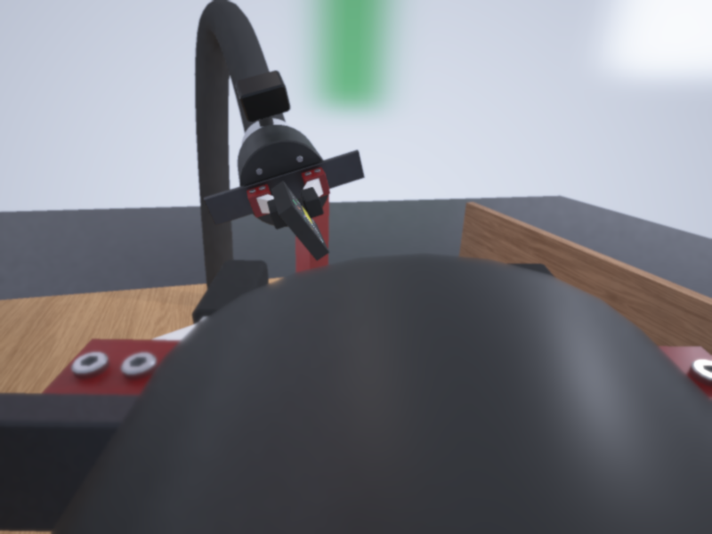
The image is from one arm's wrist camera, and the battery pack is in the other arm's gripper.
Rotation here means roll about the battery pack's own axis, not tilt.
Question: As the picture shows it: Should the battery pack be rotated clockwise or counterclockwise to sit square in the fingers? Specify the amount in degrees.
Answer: Clockwise, 19°
